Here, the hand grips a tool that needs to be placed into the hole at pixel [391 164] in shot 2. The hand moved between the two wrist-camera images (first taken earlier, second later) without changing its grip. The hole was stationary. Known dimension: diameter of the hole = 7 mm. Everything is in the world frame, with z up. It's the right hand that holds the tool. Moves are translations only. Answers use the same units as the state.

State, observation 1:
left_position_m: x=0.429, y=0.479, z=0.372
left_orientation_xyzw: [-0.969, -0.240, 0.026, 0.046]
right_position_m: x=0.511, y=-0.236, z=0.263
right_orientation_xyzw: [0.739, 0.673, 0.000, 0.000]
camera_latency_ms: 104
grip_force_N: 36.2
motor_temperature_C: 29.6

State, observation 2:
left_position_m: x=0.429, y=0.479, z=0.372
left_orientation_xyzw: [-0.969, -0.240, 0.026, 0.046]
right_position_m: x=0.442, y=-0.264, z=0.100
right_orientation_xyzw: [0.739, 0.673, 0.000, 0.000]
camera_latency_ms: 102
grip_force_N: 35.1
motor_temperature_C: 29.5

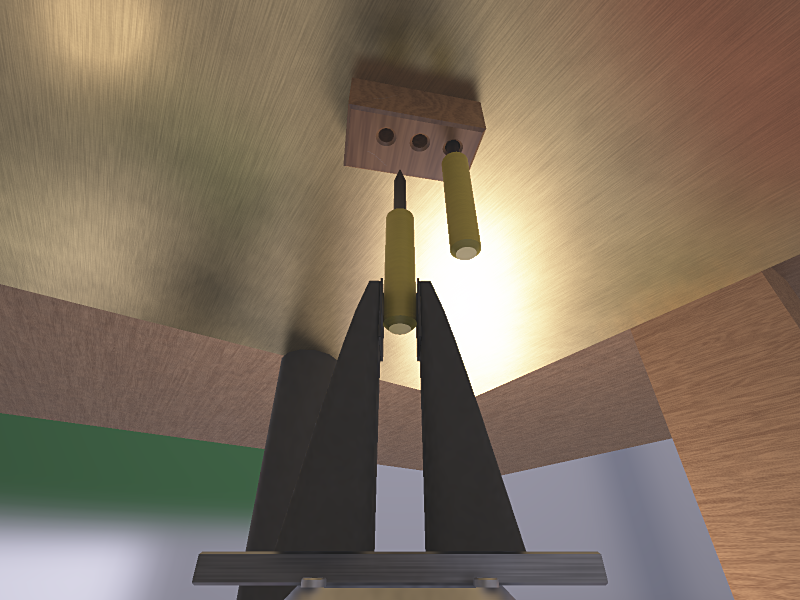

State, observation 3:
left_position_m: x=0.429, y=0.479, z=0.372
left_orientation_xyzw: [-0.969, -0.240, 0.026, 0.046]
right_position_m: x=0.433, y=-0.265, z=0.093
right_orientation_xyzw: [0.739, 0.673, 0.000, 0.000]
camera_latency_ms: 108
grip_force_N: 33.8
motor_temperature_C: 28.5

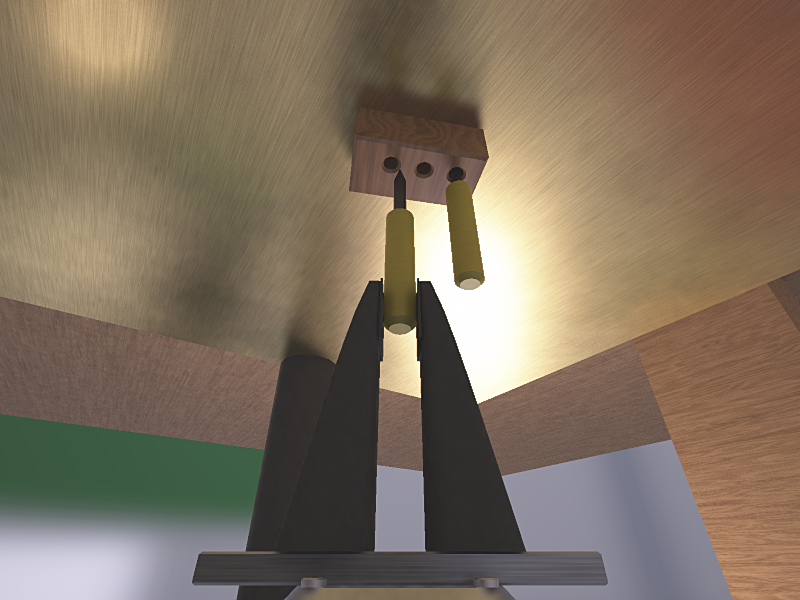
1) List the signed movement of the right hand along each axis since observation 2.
x=-0.009, y=-0.001, z=-0.007
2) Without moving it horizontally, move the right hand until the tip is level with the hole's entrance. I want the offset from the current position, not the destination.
x=0.000, y=0.000, z=0.000
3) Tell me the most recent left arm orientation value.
[-0.969, -0.240, 0.026, 0.046]
